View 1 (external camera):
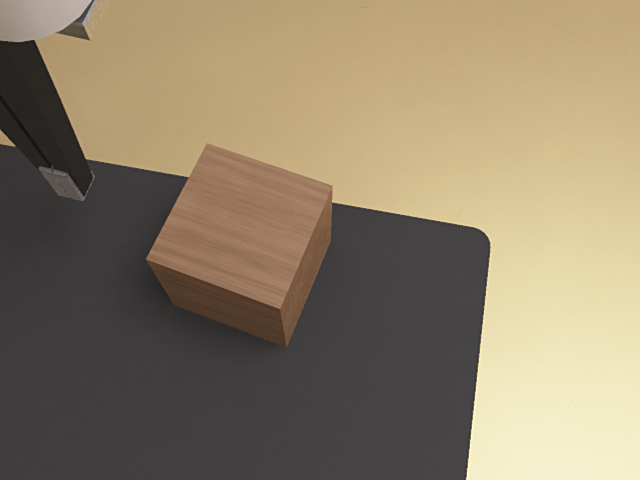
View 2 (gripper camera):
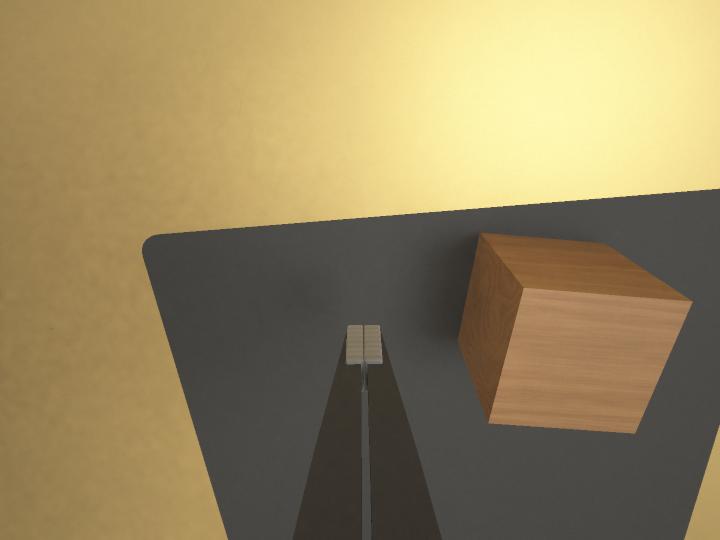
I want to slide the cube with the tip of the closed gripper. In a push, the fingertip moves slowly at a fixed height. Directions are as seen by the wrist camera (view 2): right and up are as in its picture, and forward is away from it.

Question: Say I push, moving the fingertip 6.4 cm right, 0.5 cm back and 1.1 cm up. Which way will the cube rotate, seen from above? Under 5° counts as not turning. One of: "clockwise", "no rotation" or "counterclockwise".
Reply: clockwise

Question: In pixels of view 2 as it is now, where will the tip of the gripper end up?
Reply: (546, 310)

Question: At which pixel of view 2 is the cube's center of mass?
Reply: (551, 325)

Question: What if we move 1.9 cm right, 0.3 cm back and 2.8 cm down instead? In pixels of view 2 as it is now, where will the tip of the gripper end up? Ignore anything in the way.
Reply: (417, 420)

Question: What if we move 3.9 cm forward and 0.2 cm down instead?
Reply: (363, 329)

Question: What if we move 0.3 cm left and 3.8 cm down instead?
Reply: (355, 444)

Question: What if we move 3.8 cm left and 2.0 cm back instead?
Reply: (241, 349)

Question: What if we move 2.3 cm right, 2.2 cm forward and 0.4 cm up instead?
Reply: (420, 320)

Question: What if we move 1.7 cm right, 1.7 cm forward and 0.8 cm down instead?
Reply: (405, 351)
